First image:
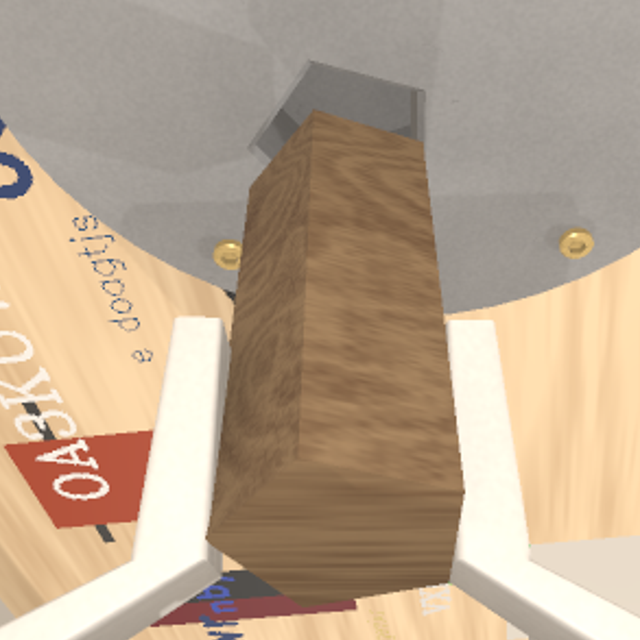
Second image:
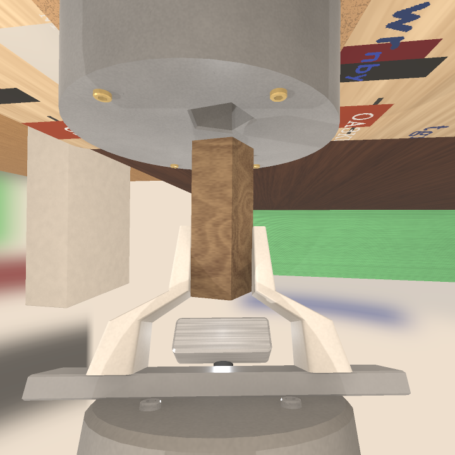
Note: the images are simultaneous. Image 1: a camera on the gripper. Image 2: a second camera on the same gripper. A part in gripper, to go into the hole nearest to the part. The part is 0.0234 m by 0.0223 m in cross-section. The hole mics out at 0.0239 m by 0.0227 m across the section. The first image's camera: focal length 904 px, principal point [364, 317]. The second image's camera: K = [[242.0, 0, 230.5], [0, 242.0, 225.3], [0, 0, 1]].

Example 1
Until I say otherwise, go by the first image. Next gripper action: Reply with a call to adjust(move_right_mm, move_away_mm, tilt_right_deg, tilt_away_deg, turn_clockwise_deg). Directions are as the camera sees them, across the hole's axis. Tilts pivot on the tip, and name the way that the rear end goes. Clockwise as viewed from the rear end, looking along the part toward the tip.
adjust(0.2, 0.0, 0, 0, -3)
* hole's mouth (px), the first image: [344, 144]
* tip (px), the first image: [343, 188]
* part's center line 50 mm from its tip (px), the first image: [344, 505]
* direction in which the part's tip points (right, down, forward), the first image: [-0.02, -0.68, 0.73]
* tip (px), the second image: [221, 148]
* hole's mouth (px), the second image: [220, 120]
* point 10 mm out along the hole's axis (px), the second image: [220, 146]
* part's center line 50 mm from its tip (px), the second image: [219, 281]
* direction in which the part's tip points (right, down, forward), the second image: [0.01, -1.00, 0.01]
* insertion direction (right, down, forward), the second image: [0.01, -1.00, 0.01]
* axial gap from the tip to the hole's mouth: 10 mm
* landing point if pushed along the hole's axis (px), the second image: [221, 120]
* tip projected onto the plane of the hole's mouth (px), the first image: [343, 145]
